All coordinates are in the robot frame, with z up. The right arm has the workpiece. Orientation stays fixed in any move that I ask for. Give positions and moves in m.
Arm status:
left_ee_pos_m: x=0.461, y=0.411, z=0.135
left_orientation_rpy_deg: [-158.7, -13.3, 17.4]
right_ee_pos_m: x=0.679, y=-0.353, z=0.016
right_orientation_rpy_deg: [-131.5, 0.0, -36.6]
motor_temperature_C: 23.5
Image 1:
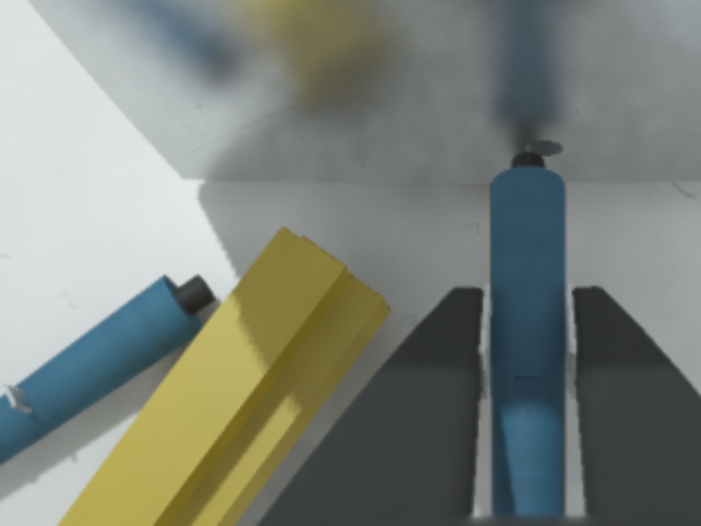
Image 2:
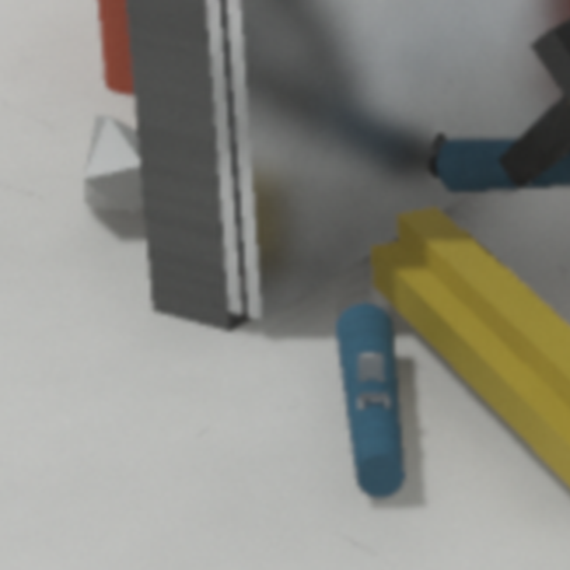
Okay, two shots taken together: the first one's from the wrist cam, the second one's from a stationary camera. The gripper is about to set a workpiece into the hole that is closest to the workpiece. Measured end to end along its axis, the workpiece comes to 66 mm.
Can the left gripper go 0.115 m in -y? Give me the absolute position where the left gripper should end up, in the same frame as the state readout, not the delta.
x=0.461, y=0.296, z=0.135
